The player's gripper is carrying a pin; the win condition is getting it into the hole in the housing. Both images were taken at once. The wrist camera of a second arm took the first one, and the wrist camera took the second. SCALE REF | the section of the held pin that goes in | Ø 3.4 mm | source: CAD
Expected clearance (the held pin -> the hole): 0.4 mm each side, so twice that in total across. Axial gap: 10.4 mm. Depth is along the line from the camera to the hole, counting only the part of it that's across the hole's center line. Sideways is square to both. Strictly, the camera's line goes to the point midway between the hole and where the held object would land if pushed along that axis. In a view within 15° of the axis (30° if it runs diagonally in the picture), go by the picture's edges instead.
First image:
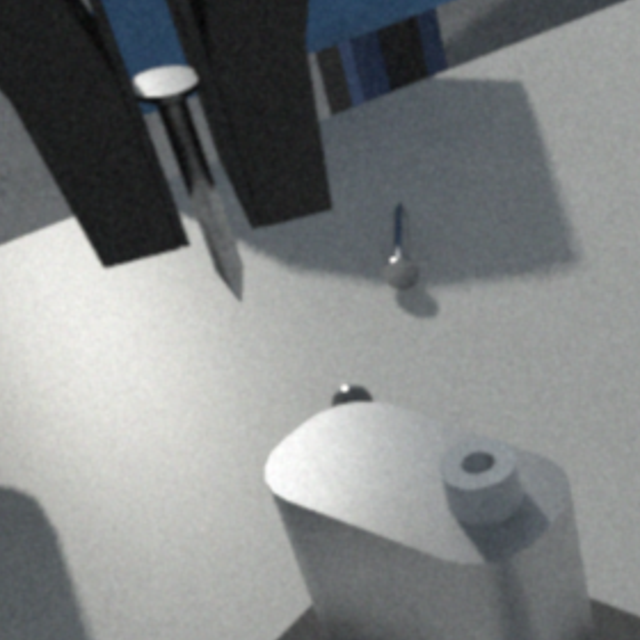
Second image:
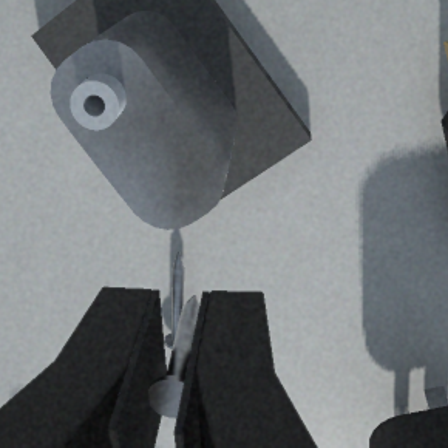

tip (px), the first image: (240, 300)
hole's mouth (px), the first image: (477, 462)
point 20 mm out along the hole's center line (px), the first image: (448, 331)
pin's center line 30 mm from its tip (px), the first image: (164, 83)
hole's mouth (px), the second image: (94, 105)
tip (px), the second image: (194, 295)
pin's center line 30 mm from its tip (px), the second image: (172, 398)
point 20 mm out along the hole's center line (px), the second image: (62, 139)
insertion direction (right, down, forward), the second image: [0.00, -0.23, 0.97]
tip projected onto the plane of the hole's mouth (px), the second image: (200, 269)
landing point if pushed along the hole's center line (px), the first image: (262, 365)
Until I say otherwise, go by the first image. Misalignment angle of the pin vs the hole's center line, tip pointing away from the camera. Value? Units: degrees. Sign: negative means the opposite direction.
0
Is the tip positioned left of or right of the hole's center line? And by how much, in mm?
left, 22 mm
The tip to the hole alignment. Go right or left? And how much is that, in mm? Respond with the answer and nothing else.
right, 22 mm
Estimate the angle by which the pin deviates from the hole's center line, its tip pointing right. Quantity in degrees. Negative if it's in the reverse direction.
0
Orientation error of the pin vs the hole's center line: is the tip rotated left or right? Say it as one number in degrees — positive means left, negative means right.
0
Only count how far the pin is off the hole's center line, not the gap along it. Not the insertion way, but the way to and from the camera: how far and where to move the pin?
31 mm closer to the camera
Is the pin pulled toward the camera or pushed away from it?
pushed
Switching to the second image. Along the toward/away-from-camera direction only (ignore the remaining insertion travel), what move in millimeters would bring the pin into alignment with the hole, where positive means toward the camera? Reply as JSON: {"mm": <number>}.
{"mm": 21}
